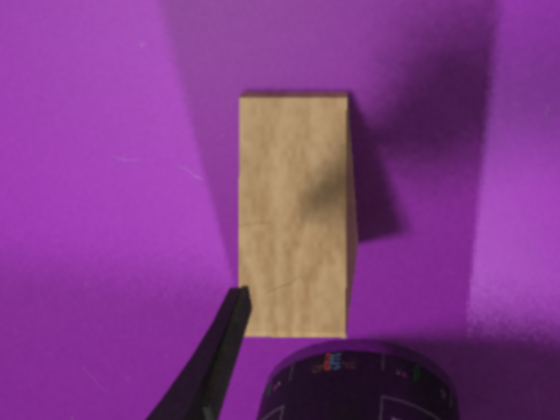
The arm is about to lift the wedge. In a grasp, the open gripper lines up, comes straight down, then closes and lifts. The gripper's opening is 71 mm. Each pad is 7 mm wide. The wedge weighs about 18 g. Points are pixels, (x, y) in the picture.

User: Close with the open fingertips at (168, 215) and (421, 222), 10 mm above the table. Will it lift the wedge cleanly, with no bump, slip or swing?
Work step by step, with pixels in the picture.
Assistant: Way in: clear.
The fingers overlap it by 18 mm from their tips.
Width at the pads: 27 mm
Once gripped, the pads press on it head-on.
Weight: about 18 g
Center of mass: (300, 222), 1 mm horizontally from the middle of where it's gripped
The pads can hold that.
Answer: Yes.
